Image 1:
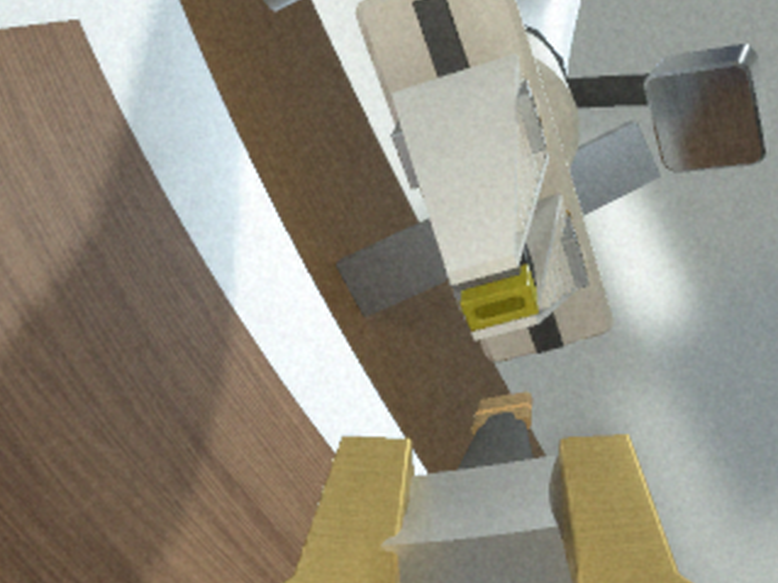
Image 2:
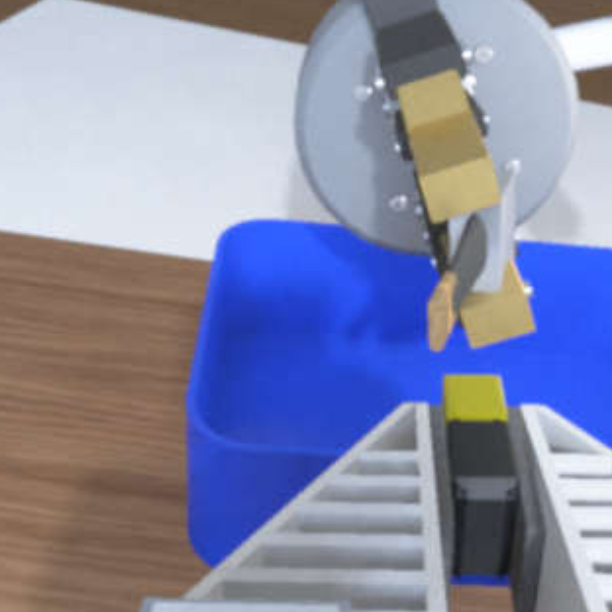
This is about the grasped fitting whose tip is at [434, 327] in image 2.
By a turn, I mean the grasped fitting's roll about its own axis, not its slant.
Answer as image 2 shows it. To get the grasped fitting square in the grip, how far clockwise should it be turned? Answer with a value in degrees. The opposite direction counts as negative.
-13
